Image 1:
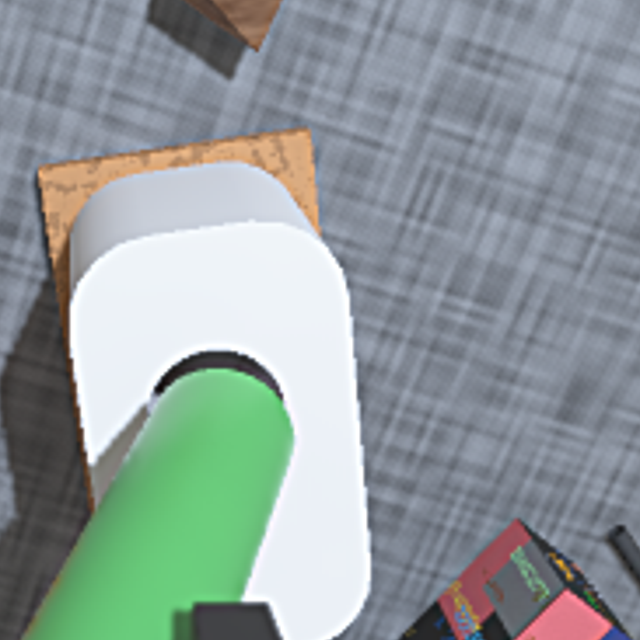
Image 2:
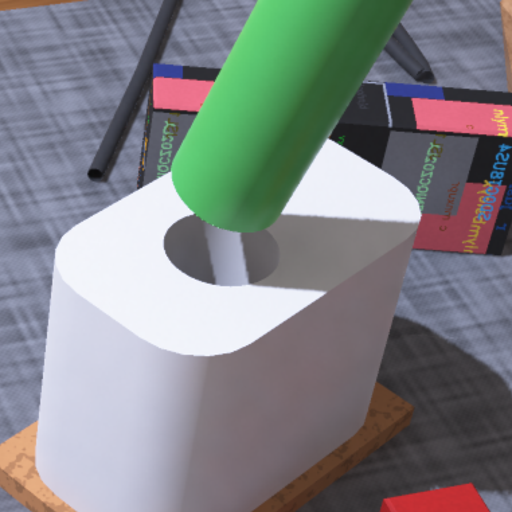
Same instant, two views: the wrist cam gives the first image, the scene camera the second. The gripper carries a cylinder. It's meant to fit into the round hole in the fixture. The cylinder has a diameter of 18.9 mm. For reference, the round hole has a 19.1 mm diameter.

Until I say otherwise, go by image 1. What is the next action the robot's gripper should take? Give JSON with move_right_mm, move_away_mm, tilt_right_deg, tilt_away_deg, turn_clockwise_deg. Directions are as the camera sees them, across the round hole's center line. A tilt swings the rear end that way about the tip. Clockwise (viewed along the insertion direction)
{"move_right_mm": -0.6, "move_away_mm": 2.0, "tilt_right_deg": 16, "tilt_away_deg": -1, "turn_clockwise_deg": 0}
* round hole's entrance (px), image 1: [215, 416]
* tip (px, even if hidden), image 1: [224, 430]
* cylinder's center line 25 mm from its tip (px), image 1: [184, 516]
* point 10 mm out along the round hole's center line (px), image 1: [222, 440]
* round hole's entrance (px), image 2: [221, 248]
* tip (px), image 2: [222, 194]
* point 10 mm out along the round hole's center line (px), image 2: [230, 199]
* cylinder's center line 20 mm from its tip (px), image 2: [272, 106]
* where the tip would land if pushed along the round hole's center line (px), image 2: [212, 252]
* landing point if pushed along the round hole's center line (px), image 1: [216, 402]
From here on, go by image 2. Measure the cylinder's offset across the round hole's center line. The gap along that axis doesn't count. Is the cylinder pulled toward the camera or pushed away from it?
pulled
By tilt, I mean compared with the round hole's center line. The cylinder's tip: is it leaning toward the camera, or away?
away
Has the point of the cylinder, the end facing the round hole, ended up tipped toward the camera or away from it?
Away from it
